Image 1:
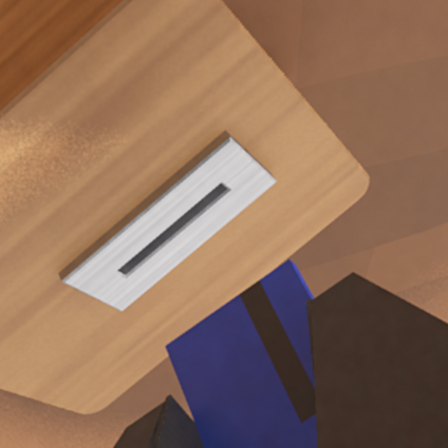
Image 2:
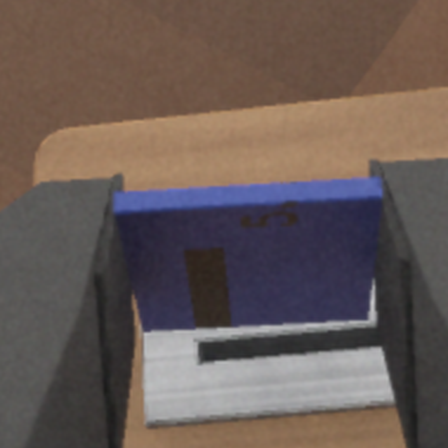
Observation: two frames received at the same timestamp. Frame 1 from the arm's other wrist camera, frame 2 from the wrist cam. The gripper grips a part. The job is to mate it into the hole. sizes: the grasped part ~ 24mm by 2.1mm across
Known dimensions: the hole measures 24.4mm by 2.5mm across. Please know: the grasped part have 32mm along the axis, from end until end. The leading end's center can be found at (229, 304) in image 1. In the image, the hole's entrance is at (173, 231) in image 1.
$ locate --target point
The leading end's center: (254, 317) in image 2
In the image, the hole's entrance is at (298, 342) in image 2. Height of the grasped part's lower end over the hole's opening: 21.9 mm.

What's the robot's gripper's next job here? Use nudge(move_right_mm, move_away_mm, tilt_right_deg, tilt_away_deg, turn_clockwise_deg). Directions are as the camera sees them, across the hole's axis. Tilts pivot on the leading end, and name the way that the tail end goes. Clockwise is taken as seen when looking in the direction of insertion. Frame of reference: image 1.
nudge(-2.3, 3.8, 3, -5, -1)
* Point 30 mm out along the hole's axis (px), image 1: (243, 363)
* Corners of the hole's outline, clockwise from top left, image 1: (117, 272), (221, 183), (229, 190), (126, 276)
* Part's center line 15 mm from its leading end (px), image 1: (268, 387)
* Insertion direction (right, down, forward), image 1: [-0.44, -0.64, 0.63]
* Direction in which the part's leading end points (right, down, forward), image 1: [-0.40, -0.71, 0.57]
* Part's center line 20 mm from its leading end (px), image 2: (250, 245)
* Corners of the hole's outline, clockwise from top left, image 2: (197, 341), (400, 323), (402, 343), (198, 361)
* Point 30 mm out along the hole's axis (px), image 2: (277, 264)
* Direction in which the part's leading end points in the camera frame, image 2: [0.07, 0.50, 0.86]
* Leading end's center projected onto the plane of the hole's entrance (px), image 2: (272, 369)
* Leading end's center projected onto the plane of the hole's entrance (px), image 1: (178, 212)
